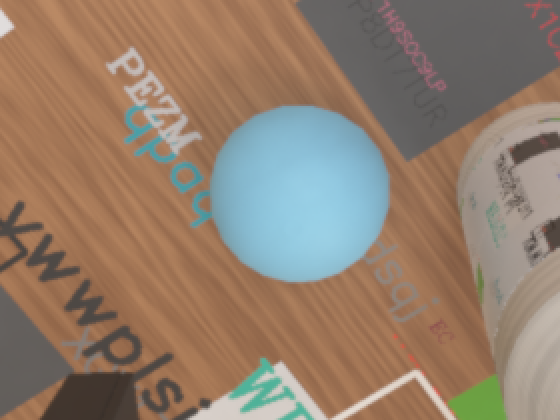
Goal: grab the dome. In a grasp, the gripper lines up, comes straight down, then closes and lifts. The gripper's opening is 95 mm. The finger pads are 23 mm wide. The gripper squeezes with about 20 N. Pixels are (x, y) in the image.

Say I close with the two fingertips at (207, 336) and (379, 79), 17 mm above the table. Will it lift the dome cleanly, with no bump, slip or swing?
No
